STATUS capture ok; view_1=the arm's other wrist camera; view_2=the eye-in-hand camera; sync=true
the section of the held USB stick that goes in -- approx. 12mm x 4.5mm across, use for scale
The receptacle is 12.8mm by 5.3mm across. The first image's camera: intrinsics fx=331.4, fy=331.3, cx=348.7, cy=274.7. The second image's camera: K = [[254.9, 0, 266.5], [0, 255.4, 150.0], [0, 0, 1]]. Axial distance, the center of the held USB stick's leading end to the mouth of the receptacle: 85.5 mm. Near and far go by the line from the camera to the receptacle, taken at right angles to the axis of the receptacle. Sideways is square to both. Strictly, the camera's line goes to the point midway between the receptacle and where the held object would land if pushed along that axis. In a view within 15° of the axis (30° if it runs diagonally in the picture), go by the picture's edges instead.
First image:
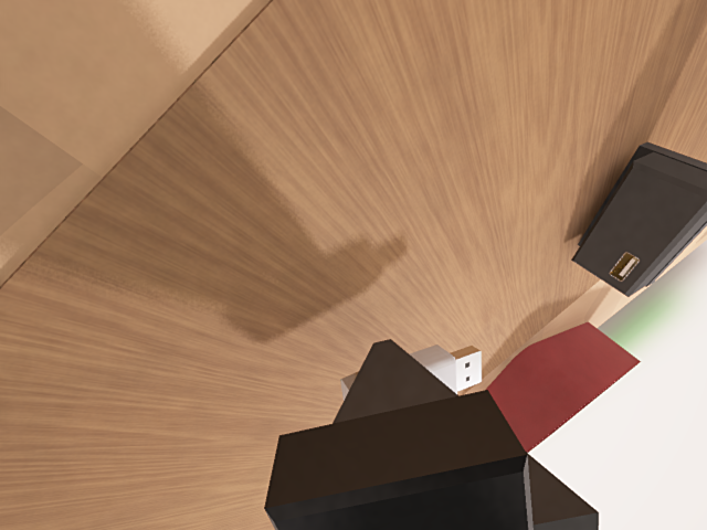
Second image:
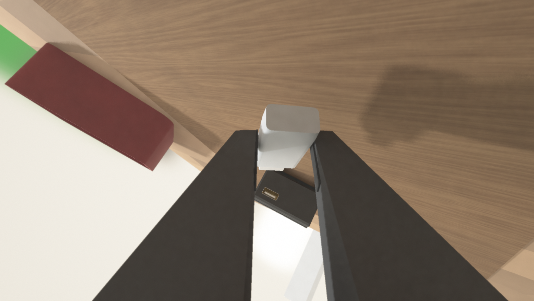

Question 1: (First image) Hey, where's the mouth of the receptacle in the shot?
(623, 267)

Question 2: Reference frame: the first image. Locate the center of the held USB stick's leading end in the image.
(476, 363)

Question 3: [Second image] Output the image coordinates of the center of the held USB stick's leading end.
(270, 166)

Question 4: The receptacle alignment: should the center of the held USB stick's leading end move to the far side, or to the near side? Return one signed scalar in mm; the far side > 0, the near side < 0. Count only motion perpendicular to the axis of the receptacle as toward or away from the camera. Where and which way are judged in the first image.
+0.4

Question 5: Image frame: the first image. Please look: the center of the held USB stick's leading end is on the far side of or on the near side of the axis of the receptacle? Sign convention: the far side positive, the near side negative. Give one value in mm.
-0.4

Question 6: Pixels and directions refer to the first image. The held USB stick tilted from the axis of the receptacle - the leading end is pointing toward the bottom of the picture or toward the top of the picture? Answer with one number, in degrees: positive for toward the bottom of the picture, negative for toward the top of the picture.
+9

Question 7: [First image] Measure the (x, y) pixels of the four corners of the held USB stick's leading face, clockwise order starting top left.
(472, 344), (481, 350), (481, 381), (472, 374)

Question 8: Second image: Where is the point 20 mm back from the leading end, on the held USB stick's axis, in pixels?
(278, 150)

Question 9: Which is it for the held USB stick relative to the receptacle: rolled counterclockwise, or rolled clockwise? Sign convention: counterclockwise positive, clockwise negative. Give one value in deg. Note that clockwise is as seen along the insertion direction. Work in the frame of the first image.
+28

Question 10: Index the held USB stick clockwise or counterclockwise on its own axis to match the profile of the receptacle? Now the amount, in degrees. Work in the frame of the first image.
28 degrees clockwise

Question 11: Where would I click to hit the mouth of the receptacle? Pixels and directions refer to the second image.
(270, 193)

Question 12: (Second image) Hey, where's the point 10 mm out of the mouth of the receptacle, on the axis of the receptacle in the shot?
(270, 191)

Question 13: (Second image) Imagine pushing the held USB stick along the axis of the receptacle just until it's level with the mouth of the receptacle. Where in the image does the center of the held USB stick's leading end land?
(269, 195)

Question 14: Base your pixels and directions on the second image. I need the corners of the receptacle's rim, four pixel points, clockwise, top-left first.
(265, 187), (278, 194), (276, 200), (262, 192)

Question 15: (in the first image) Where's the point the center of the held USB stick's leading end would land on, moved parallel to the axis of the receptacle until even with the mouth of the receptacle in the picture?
(628, 269)
